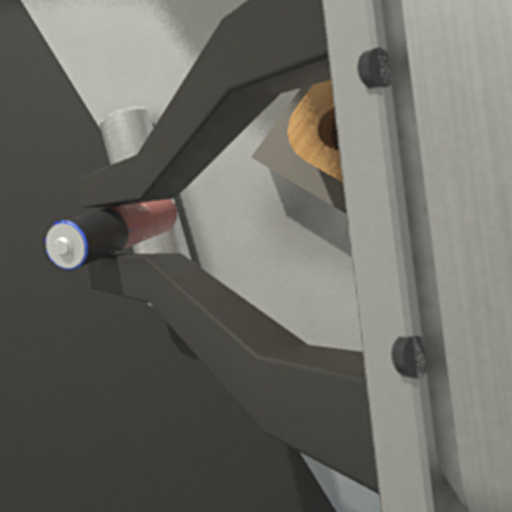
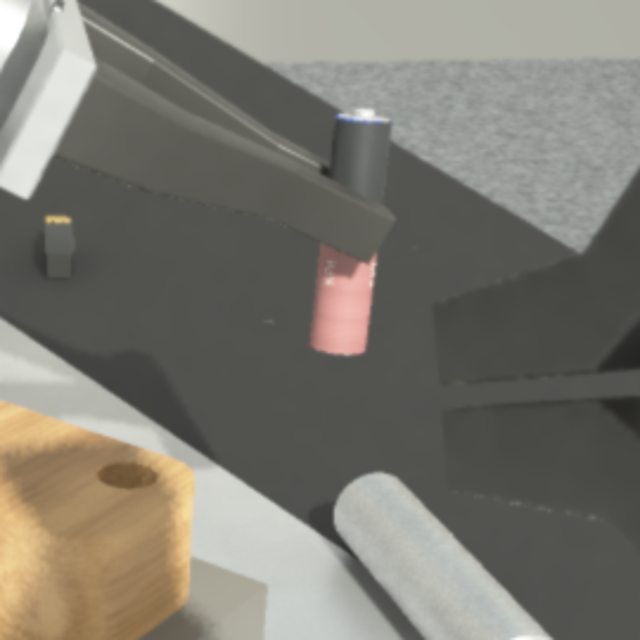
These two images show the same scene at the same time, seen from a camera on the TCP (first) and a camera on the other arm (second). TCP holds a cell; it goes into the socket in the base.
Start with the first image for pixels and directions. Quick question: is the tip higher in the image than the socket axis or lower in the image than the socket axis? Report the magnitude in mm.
lower, 21.0 mm

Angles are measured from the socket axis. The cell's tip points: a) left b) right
b

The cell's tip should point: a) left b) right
a

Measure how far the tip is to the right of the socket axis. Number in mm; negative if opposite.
-38.9

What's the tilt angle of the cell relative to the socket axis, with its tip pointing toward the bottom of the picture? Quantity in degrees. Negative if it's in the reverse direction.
-8

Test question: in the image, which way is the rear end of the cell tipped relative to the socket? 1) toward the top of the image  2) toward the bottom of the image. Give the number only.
2
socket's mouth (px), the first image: [343, 127]
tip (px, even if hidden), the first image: [158, 213]
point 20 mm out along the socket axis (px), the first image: [328, 118]
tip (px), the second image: [337, 348]
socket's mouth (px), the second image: [127, 474]
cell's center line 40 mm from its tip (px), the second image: [361, 138]
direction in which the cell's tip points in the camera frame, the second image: [-0.08, 0.97, 0.21]
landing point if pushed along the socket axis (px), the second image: [329, 434]
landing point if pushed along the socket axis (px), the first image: [183, 212]

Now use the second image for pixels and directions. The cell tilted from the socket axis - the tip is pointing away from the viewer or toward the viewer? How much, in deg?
toward, 8 degrees

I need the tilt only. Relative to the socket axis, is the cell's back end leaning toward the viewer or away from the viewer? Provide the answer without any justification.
away
